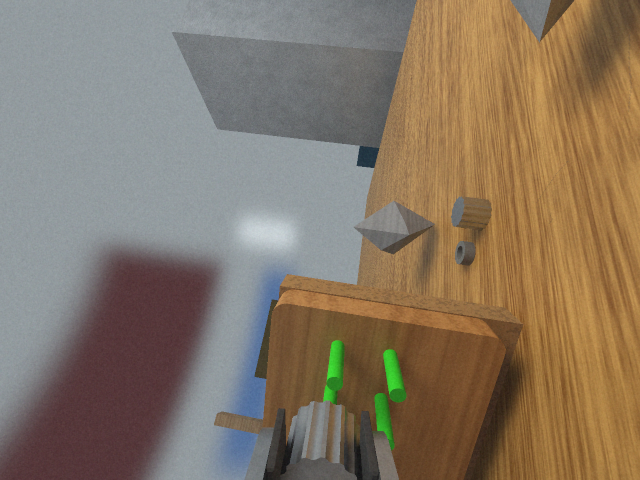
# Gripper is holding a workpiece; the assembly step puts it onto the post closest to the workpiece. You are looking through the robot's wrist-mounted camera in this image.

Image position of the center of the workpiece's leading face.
(325, 429)
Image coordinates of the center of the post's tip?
(334, 383)
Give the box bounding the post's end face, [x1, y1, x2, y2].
[326, 376, 342, 390]
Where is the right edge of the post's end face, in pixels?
(342, 385)
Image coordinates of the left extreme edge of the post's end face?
(326, 382)
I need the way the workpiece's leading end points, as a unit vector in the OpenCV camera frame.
[0.10, -0.24, 0.96]
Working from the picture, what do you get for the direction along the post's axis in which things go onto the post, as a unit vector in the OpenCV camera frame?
[0.11, -0.25, 0.96]
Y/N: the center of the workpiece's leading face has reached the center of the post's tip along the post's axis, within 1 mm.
no
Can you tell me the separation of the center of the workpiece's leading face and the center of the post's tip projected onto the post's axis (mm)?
20.5 mm
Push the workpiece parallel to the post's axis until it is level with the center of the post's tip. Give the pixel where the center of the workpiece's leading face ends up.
(331, 374)
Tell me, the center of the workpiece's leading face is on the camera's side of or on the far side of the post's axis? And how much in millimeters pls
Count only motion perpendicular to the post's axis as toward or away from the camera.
camera's side, 3.4 mm
